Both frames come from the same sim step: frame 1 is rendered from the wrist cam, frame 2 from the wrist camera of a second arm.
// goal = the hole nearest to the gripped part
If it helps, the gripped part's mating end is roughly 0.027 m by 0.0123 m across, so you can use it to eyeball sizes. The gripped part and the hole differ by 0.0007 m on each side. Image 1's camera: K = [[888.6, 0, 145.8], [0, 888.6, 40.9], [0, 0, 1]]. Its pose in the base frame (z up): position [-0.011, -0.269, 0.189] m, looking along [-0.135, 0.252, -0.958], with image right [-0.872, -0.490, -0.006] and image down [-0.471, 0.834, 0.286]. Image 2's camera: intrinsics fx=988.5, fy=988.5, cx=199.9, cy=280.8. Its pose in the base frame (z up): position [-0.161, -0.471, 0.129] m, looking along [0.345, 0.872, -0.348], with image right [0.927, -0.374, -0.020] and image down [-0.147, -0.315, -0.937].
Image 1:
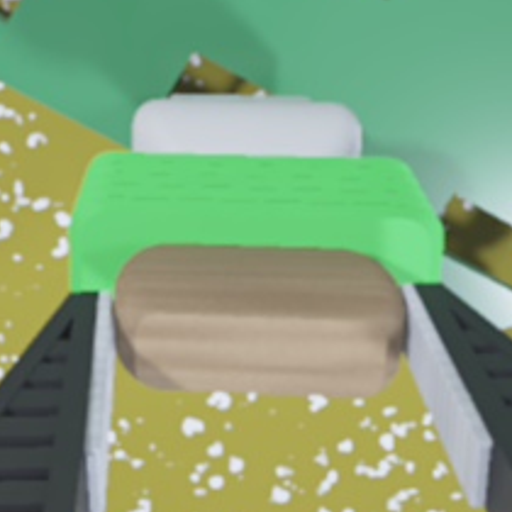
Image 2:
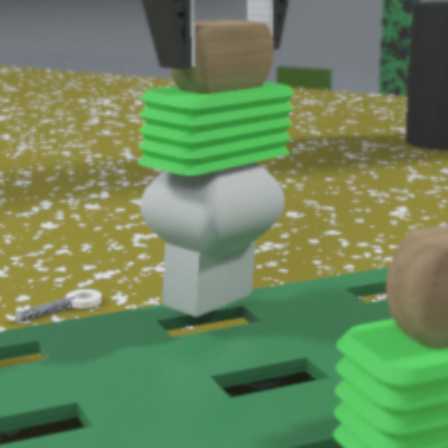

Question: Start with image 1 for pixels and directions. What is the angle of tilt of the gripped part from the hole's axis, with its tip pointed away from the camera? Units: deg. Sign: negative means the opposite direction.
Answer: 4
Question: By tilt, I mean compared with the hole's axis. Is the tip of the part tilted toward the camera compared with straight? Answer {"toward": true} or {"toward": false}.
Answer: {"toward": false}
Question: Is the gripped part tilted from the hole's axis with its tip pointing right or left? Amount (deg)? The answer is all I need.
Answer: Right, 3 degrees
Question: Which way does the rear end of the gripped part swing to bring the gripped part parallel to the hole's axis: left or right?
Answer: Right
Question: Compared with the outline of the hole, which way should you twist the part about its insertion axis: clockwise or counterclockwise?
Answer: Twist it clockwise.
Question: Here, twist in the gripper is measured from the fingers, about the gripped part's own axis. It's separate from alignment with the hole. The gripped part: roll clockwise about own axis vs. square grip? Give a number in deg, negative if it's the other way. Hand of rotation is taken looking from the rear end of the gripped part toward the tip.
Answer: 2
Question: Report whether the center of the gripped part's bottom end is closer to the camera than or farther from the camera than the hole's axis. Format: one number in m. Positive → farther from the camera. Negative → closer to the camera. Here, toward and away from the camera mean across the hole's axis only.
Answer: 0.0003
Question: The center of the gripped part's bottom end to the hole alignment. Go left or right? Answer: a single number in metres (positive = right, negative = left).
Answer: 0.0001
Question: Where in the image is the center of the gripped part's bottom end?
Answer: (239, 123)
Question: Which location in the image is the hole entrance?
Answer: (236, 110)
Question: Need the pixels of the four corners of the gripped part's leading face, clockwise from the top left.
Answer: (175, 94), (305, 96), (302, 152), (174, 149)
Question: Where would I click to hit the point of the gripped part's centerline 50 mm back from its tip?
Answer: (248, 236)
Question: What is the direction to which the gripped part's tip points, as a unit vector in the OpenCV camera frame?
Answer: [0.07, -0.24, 0.97]
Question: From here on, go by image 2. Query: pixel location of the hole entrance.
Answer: (208, 320)
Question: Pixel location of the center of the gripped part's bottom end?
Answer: (207, 300)
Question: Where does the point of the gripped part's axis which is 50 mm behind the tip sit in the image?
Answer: (218, 132)
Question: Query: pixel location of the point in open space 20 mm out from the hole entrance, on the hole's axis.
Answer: (207, 257)
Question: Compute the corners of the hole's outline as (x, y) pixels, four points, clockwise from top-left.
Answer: (156, 320), (242, 305), (261, 321), (172, 337)
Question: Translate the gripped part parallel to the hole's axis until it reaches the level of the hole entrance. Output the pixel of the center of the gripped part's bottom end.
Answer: (208, 320)
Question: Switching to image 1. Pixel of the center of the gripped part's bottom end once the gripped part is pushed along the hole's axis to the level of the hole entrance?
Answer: (236, 112)
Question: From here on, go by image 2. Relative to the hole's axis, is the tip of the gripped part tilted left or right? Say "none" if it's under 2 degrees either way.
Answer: Left
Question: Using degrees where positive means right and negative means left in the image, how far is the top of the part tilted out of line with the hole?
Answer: 4°
